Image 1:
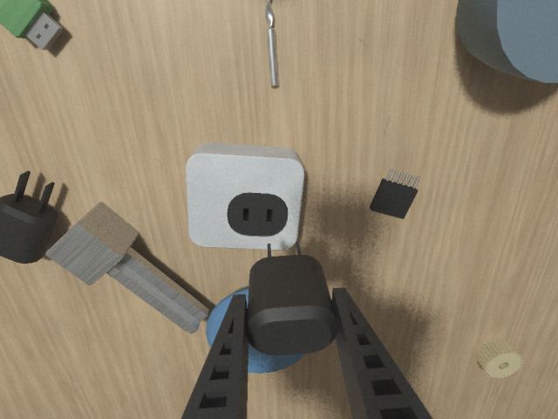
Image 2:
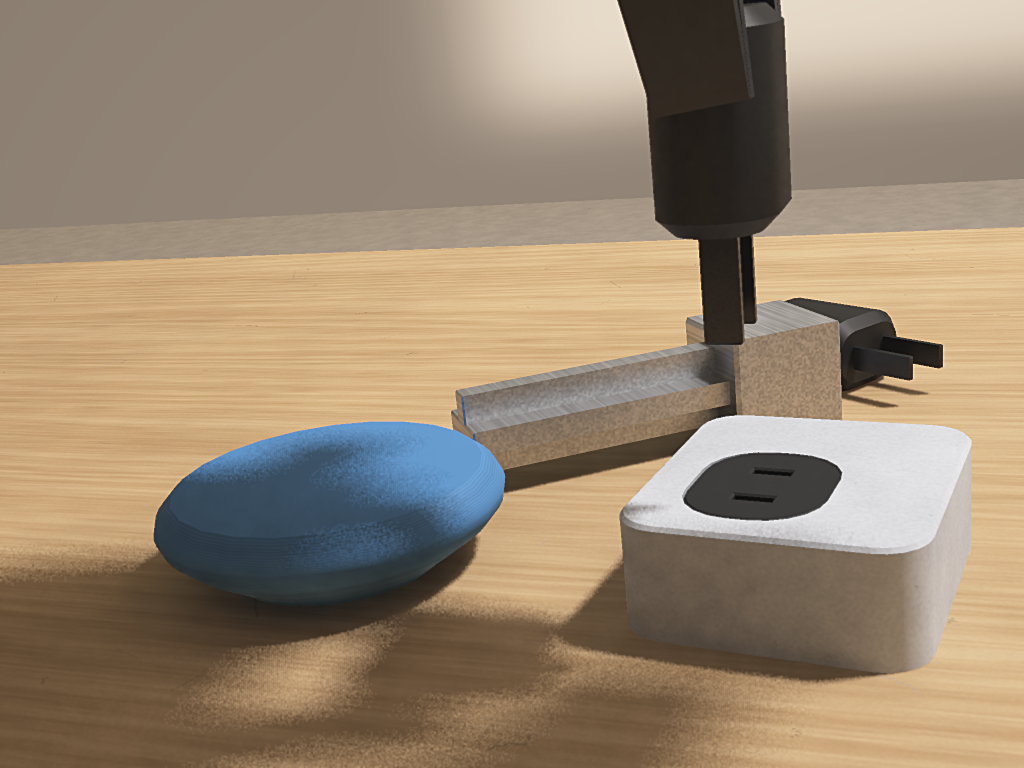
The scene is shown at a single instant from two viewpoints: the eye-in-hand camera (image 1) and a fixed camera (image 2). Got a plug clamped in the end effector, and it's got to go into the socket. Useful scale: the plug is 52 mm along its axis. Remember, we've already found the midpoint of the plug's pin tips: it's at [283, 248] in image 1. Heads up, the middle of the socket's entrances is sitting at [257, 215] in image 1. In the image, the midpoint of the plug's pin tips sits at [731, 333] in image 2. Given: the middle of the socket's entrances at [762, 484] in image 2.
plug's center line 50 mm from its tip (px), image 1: [292, 331]
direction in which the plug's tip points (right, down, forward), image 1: [-0.05, -0.43, 0.90]
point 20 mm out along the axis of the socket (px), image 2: [757, 379]
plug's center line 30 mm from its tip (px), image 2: [721, 153]
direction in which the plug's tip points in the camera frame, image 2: [0.10, 0.95, 0.29]
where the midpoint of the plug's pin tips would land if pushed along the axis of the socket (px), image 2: [741, 509]
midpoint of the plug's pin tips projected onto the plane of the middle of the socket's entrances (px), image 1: [279, 217]
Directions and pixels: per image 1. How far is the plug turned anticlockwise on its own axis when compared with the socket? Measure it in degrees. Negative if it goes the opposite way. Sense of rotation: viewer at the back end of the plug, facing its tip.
7
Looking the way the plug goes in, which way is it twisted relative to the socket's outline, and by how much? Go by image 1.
Counterclockwise, 7°
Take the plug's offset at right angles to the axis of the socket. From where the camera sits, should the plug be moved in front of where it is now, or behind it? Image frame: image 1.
in front
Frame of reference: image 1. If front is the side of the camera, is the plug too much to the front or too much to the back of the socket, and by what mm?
Too much to the back, 1.5 mm.
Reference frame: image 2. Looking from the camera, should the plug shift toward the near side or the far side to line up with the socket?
Far side
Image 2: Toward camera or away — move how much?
11.4 mm away from the camera.
